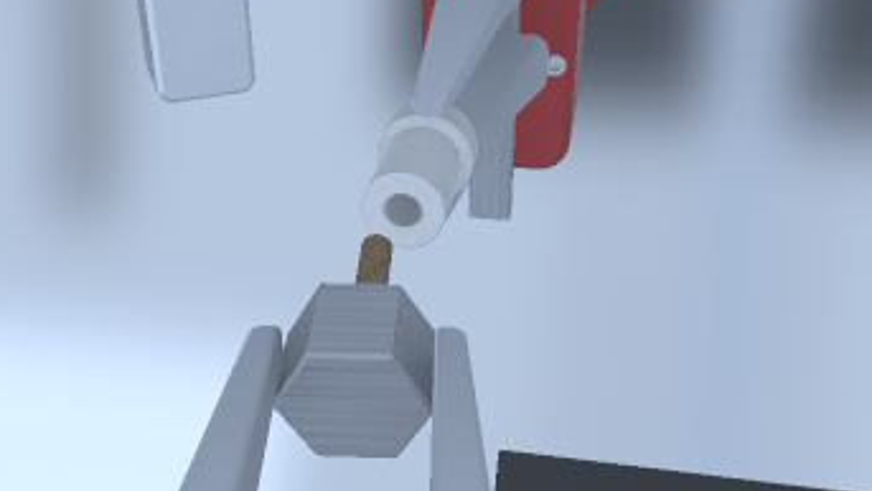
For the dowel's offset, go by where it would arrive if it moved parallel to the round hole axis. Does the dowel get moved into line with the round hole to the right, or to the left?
right

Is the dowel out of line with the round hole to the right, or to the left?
left

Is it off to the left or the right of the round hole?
left

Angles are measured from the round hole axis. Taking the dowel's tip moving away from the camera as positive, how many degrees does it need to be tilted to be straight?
2°

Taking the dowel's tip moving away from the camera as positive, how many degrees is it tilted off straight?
-2°

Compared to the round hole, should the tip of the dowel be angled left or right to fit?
Right.
